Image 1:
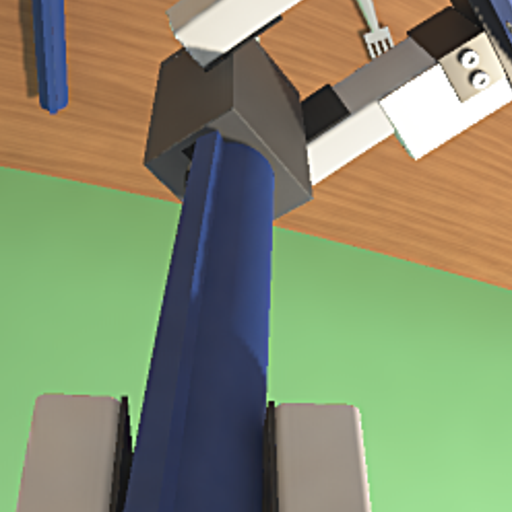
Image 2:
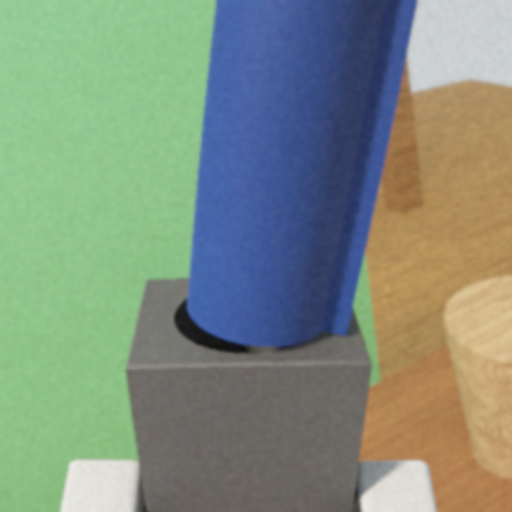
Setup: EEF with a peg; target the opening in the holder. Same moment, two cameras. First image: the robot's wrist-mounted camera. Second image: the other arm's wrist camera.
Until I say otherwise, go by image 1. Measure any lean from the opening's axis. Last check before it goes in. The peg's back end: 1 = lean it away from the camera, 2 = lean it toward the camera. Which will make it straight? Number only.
1
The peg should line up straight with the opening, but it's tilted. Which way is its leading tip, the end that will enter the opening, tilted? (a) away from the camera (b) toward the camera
a
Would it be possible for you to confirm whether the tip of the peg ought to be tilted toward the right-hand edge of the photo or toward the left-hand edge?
It ought to be tilted toward the left-hand edge.
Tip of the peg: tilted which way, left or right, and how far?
3° to the right
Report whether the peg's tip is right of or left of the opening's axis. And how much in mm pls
right, 0.4 mm
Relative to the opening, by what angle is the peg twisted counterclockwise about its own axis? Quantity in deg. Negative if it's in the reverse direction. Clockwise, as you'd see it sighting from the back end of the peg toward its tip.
-13
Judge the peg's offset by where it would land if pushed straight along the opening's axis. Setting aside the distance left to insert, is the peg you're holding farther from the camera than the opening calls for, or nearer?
Nearer
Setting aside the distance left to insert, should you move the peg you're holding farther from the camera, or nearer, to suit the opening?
Farther
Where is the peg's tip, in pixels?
(231, 179)
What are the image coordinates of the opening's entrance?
(229, 182)
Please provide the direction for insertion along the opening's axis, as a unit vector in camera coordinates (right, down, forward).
[-0.01, -0.79, 0.61]
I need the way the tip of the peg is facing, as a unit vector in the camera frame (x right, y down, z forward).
[0.04, -0.73, 0.68]
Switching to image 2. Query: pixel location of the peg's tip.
(256, 309)
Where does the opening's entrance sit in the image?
(246, 314)
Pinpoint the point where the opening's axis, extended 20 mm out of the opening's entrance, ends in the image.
(247, 191)
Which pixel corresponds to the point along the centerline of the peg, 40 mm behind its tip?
(295, 42)
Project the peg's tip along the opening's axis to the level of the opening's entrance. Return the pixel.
(256, 319)
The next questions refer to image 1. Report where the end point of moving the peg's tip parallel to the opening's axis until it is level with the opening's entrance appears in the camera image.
(231, 175)
